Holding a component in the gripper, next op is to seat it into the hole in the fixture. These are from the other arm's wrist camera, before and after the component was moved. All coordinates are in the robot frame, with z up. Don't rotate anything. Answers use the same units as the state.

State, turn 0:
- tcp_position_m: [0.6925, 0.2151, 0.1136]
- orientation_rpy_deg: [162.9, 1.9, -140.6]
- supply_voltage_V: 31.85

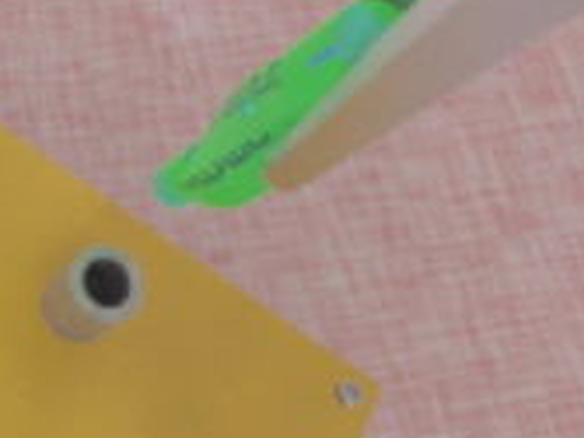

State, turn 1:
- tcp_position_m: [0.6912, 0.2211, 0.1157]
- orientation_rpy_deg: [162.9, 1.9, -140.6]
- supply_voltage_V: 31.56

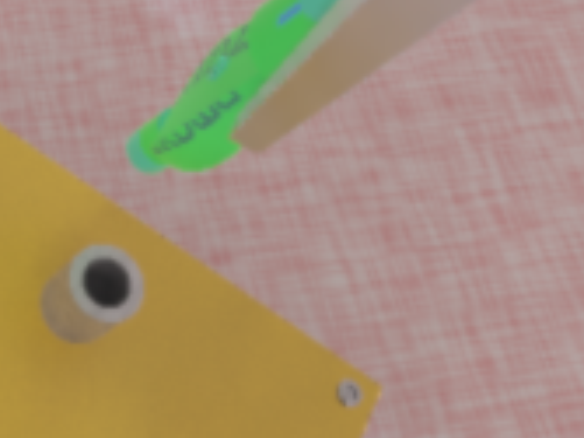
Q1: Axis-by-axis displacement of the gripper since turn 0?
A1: [-0.0013, 0.0060, 0.0021]
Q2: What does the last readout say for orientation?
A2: [162.9, 1.9, -140.6]
